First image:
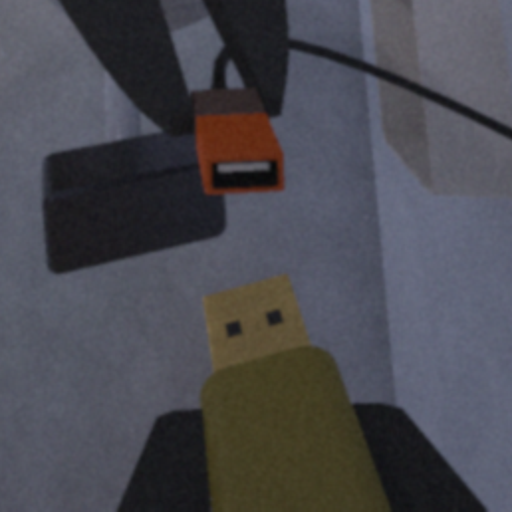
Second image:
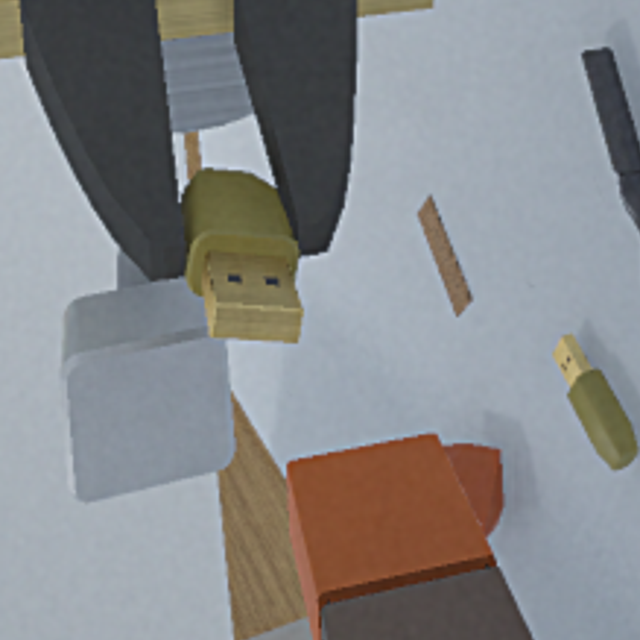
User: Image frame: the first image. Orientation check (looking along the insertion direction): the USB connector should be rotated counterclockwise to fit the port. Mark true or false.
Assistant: False

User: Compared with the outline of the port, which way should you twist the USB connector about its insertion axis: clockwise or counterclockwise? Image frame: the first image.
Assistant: Twist it clockwise.

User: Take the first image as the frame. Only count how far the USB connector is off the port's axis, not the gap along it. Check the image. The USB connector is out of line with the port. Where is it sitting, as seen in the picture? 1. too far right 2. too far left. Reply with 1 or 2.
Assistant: 2

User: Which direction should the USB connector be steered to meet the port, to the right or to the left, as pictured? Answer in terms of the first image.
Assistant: It should be steered to the right.

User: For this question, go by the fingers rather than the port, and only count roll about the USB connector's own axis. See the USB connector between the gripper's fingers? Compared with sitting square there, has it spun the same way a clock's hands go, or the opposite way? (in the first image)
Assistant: It has spun the opposite way to a clock's hands, by 13°.

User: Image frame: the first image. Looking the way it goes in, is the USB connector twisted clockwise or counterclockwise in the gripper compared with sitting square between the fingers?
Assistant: It's twisted counterclockwise in the gripper.

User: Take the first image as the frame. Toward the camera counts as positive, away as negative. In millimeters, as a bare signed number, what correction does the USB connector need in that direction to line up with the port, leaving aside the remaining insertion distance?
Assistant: -5.0
